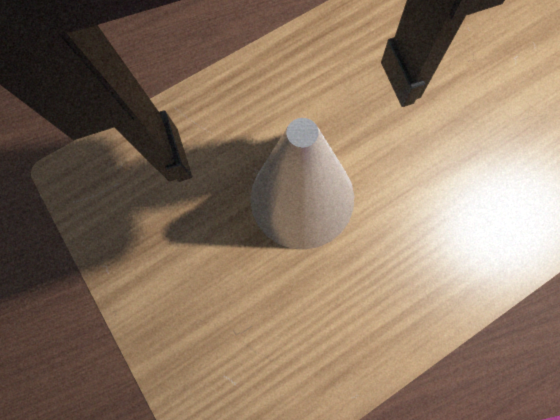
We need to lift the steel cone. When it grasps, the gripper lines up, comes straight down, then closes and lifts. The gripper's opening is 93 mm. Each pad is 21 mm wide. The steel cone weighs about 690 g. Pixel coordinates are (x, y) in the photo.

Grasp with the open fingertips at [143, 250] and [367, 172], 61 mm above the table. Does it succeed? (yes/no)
no
